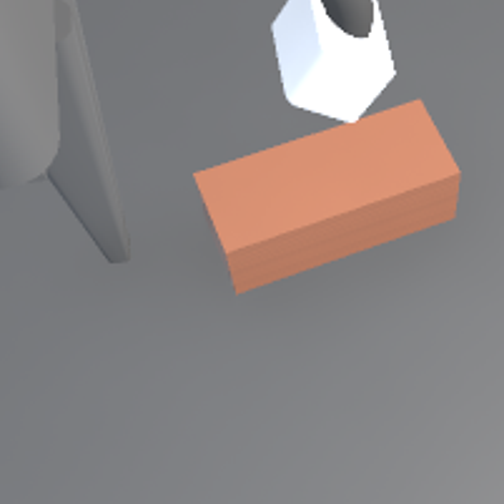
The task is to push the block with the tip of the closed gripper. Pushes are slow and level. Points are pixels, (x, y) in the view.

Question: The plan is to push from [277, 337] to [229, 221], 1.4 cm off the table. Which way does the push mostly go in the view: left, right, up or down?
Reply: up

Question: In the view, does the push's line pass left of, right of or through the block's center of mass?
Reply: Left of it

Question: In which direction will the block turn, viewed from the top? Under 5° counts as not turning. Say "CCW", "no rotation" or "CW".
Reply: CW
